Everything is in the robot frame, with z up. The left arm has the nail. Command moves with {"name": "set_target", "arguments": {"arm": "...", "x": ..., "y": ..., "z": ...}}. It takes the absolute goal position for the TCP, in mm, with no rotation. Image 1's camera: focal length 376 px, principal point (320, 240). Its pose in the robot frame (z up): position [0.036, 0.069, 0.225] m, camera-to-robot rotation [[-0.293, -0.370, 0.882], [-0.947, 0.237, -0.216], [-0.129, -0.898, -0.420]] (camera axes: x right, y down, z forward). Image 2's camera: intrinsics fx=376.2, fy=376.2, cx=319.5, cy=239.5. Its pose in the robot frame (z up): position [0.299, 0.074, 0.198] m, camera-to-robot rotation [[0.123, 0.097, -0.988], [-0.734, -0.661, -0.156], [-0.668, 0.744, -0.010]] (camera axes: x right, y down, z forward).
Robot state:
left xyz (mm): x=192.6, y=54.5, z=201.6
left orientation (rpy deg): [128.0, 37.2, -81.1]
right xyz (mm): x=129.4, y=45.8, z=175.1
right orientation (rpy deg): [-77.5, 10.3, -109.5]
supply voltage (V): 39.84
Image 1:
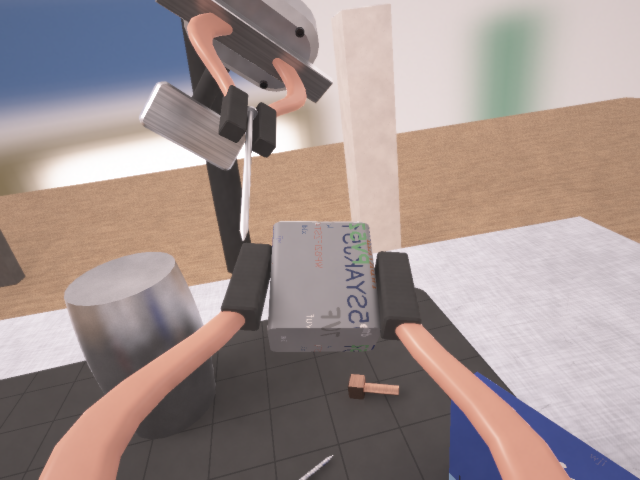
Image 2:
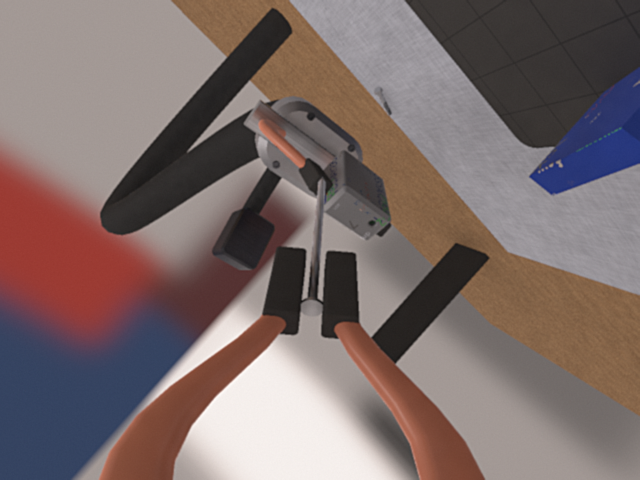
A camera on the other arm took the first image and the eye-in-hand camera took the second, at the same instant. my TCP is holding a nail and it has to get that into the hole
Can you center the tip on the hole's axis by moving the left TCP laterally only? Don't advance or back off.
{"name": "set_target", "arguments": {"arm": "left", "x": 182.1, "y": 23.6, "z": 200.6}}

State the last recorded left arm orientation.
[128.0, 37.2, -81.1]

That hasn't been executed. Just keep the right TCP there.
{"name": "set_target", "arguments": {"arm": "right", "x": 129.4, "y": 45.8, "z": 175.1}}
